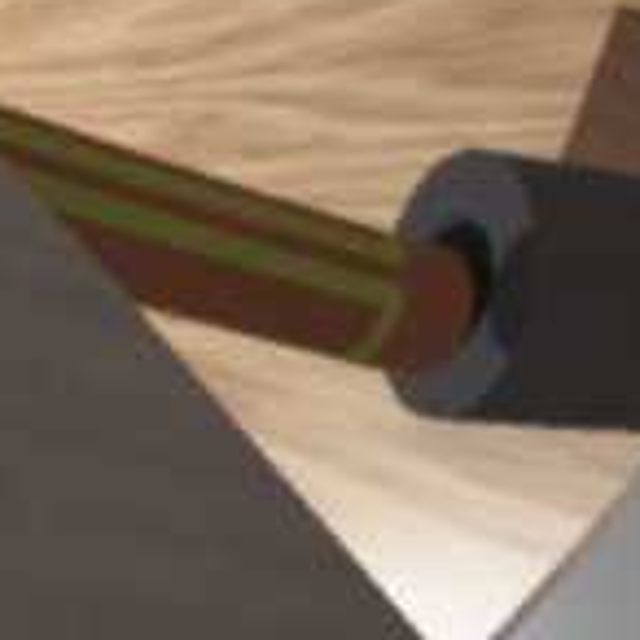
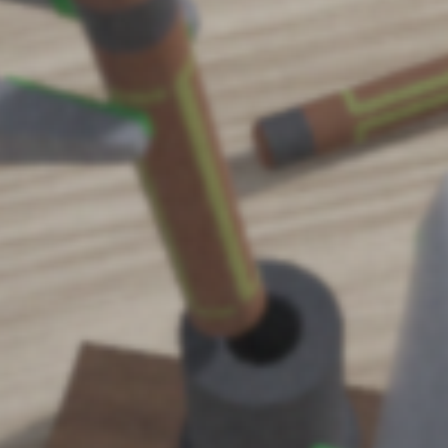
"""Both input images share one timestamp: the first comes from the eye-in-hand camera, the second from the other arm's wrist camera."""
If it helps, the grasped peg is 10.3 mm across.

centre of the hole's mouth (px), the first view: (450, 283)
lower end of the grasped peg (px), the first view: (439, 317)
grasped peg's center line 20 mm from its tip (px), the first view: (235, 258)
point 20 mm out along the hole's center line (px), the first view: (236, 252)
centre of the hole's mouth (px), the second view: (261, 329)
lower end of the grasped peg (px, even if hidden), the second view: (226, 304)
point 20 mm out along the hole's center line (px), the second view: (254, 244)
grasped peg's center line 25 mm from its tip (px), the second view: (198, 218)
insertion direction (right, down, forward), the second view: [-0.01, 0.69, 0.72]
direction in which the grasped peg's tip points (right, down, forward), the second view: [0.06, 0.59, 0.81]
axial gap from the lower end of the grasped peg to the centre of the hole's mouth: 3 mm
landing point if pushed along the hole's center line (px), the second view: (228, 317)
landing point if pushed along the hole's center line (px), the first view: (471, 320)

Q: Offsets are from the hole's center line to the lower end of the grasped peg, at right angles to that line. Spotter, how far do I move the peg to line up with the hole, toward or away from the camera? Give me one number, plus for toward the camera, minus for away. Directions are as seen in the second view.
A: +2 mm

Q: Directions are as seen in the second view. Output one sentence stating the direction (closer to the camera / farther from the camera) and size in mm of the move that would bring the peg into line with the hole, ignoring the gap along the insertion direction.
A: Move it 2 mm closer to the camera.

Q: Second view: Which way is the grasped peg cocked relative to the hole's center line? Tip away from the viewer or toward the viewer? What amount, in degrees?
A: 7 degrees away

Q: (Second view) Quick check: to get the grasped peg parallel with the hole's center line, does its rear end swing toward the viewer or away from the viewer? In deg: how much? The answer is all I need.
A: 7 degrees away

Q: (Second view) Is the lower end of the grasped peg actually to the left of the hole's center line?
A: yes

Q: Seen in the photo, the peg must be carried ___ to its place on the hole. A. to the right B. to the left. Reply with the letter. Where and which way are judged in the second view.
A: A
